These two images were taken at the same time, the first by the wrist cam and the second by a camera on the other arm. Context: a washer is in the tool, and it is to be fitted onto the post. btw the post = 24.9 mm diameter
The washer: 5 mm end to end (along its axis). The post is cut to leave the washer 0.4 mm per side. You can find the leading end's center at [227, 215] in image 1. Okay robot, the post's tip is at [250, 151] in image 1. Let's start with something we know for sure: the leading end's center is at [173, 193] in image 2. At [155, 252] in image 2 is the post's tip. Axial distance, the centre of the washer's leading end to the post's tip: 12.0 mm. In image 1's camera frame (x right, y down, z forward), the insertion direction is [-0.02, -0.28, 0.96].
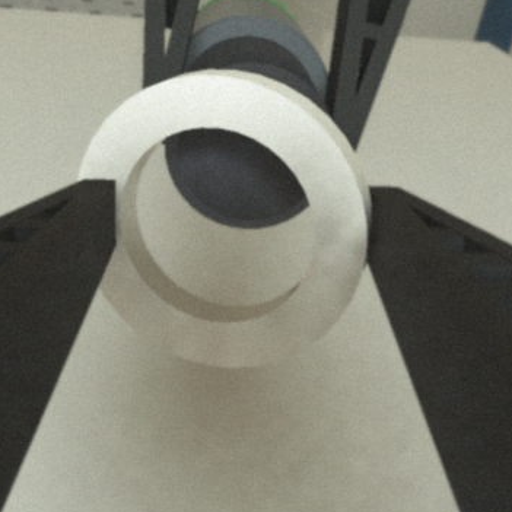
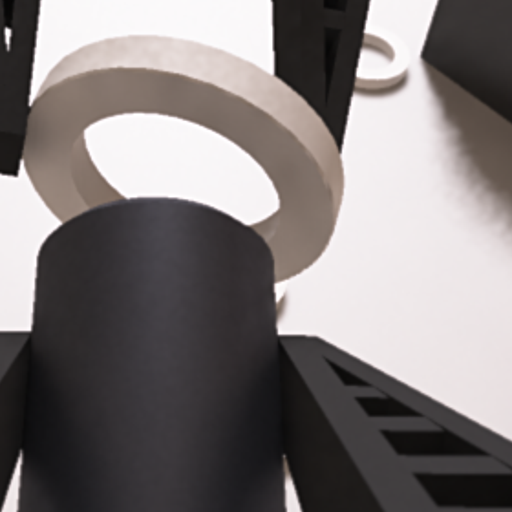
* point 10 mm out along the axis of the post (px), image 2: [156, 176]
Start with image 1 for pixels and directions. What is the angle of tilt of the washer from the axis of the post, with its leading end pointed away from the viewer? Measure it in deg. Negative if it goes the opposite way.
0.8
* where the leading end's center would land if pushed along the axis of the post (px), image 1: [227, 188]
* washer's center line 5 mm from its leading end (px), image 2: [185, 161]
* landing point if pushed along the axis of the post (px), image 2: [172, 282]
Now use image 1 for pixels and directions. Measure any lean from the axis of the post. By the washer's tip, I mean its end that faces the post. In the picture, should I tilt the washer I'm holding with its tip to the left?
Yes
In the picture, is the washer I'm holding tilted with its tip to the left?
No
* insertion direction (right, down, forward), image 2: [0.00, 0.87, -0.50]
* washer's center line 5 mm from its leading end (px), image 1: [215, 226]
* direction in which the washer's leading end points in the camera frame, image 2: [-0.28, 0.80, -0.53]
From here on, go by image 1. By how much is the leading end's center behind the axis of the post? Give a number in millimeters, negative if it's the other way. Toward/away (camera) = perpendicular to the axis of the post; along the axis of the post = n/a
5.5
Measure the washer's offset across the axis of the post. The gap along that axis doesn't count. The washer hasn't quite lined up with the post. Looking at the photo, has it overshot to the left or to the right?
It has overshot to the left.
